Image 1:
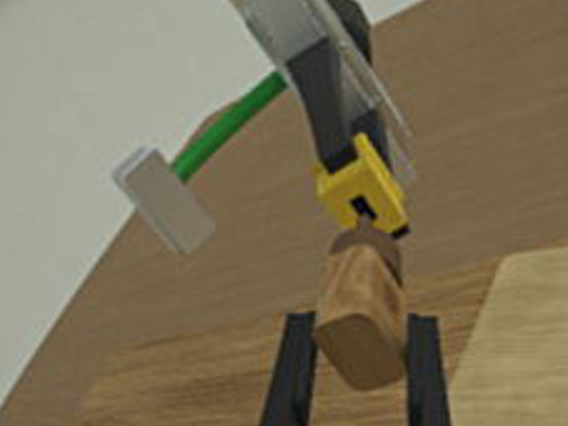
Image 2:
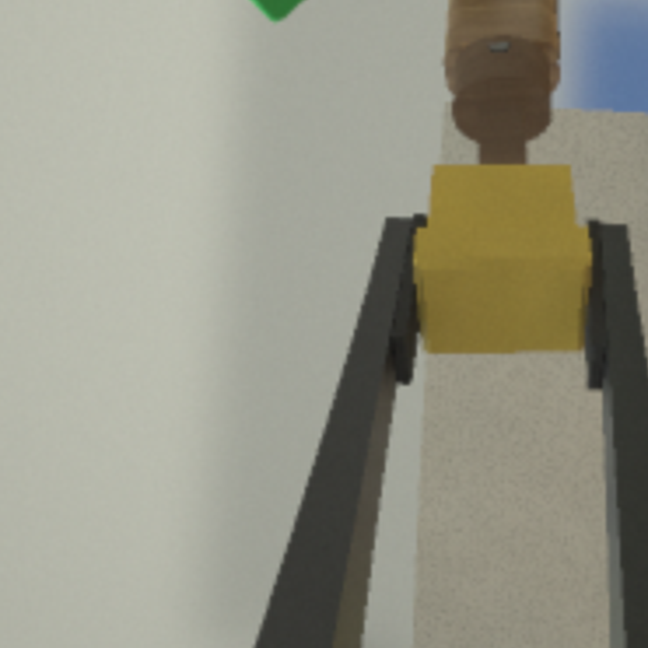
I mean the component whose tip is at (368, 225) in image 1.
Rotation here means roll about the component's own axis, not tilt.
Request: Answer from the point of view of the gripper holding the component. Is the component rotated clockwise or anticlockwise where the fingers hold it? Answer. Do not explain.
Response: anticlockwise
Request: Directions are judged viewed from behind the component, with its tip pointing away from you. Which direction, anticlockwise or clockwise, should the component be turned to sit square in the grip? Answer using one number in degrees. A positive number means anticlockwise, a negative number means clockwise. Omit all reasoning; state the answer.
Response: -27
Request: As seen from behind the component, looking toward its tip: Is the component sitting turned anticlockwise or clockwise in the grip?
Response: anticlockwise
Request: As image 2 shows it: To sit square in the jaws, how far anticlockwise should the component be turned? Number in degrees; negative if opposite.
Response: 27
